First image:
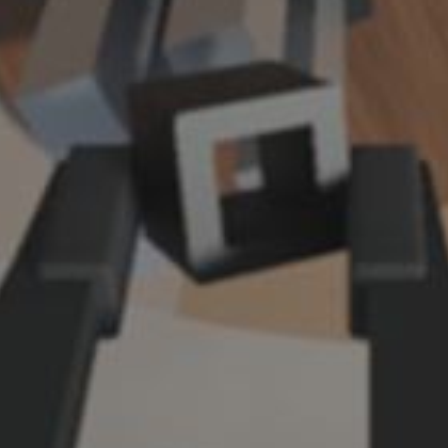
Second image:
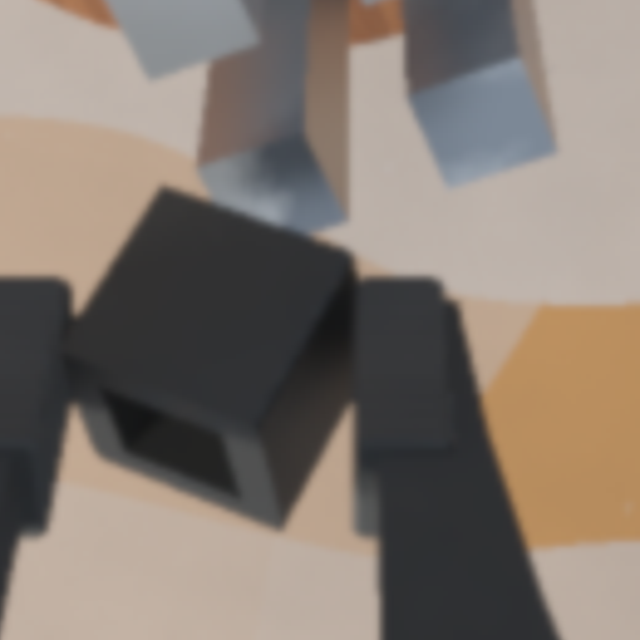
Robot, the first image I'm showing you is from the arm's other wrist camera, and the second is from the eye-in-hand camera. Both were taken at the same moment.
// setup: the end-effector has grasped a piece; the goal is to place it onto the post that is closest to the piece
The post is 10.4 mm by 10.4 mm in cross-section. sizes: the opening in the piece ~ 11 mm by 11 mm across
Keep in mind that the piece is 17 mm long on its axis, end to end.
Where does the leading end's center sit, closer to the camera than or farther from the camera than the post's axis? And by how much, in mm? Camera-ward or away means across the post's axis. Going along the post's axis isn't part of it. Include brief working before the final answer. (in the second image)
The second image: leading end at (269, 275), post at (272, 195)
The first image: leading end at (210, 148), post at (221, 70)
Let g be the gap along the axis, d the offset away from the second image's camera, and s the offset to the right in the second image
s ≈ 0.2 mm
In the second image it looks 6.7 mm out along the axis: 0.56 g + 0.83 d = 6.7
In the first image it looks 8.7 mm out along the axis: 0.55 g - 0.83 d + 0.07 s = 8.7
Solving: g = 13.9 mm, d = -1.3 mm
Answer: closer, 1.3 mm
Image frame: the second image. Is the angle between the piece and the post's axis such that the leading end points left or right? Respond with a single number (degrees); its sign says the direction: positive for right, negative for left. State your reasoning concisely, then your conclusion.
Leading end at (269, 275)
10 mm back along its center line: (213, 372)
If it were straight, that would be at (264, 351)
The difference has a component of 50.4 px left
At about 12.59 px/mm, that's 50.4 / 12.59 = 4.0 mm
Its rear end leans asin(4.0 / 10) = 24° that way, so its leading end points right
Answer: +24
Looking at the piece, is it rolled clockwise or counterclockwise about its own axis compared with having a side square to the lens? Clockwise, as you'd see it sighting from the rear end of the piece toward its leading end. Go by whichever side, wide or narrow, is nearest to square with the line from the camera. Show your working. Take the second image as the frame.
Across its leading end, its midline runs from (176, 242) to (365, 310)
Square to the camera, that would run from (176, 222) to (361, 329)
So it's rolled about 22° counterclockwise
Answer: counterclockwise
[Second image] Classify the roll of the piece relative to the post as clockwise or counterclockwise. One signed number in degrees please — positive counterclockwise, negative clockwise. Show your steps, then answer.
Across its leading end, its midline runs from (176, 242) to (365, 310)
Matched to the post, that would run from (188, 266) to (355, 286)
So it's rolled about 22° clockwise
Answer: -22
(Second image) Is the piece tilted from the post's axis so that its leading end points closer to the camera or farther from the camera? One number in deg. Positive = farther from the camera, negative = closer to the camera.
-25
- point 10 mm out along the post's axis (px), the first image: (215, 119)
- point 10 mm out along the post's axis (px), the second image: (268, 261)
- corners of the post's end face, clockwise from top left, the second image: (195, 168), (303, 131), (348, 222), (242, 257)
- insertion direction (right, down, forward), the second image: [0.00, -0.56, 0.83]
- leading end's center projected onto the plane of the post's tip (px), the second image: (275, 184)
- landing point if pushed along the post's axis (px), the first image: (219, 79)
